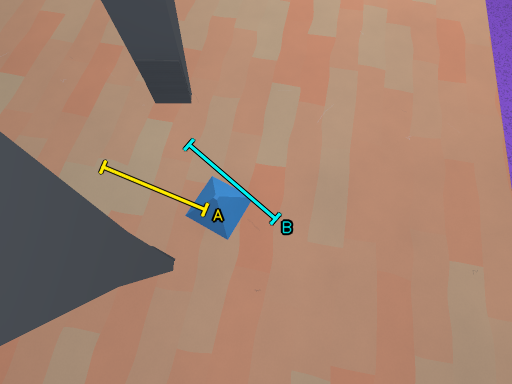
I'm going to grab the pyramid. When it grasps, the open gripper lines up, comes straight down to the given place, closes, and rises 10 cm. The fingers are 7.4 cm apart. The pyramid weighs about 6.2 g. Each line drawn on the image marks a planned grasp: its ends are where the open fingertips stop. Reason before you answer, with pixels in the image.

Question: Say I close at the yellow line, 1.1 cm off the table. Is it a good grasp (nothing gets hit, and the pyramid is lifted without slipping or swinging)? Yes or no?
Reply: Open fingertips: [103, 167] and [205, 209]
Way in: a finger hits the pyramid at [213, 198].
Answer: No
